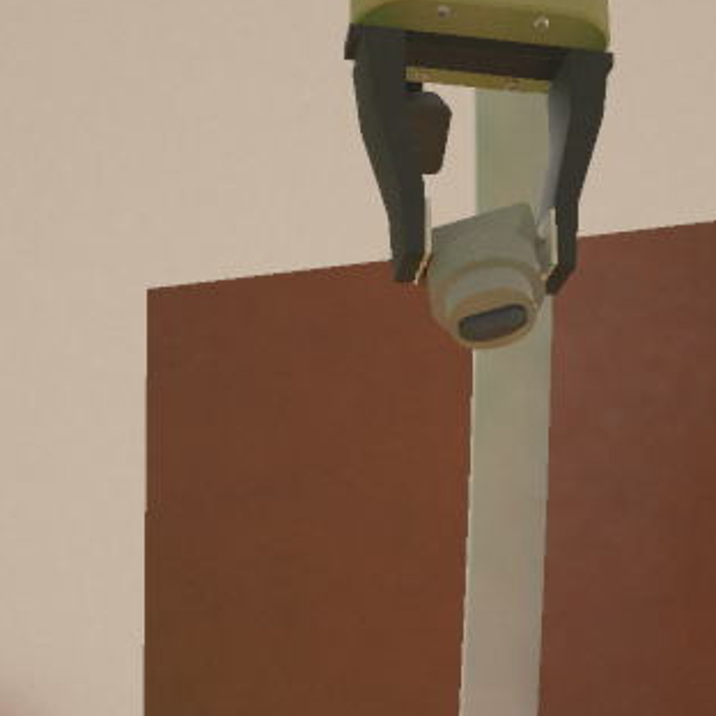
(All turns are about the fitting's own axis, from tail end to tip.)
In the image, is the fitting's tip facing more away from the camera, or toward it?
Toward

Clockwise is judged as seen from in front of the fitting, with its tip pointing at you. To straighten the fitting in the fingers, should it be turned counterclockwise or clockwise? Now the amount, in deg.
27° clockwise
